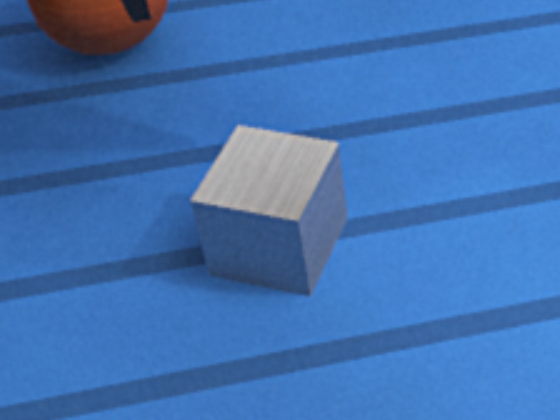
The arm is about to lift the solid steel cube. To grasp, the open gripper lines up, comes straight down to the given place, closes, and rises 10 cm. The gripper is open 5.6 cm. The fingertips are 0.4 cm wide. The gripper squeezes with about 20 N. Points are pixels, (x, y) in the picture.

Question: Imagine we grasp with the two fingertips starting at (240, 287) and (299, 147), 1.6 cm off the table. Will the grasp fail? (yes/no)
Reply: no
